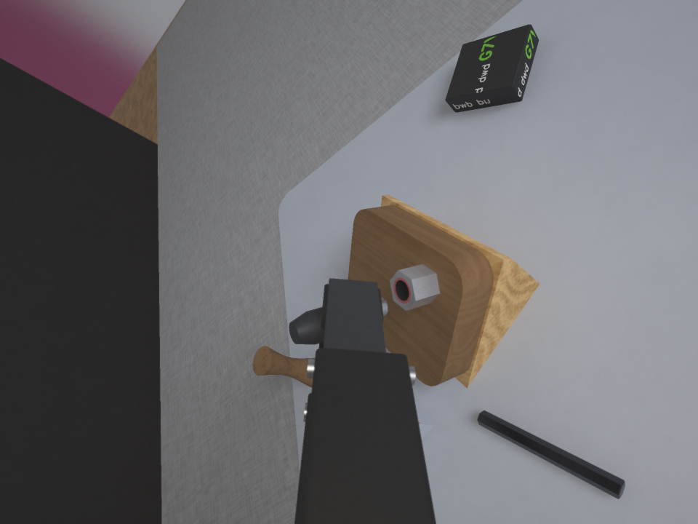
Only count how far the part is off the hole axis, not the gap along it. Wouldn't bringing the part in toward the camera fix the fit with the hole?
Yes

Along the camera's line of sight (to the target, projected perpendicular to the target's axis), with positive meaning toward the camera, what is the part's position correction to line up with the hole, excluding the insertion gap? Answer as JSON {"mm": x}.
{"mm": 2.7}

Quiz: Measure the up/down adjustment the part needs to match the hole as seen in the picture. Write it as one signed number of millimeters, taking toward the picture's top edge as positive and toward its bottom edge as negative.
+4.0 mm

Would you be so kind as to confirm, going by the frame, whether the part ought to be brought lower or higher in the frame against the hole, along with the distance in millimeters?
Higher, 4.0 mm
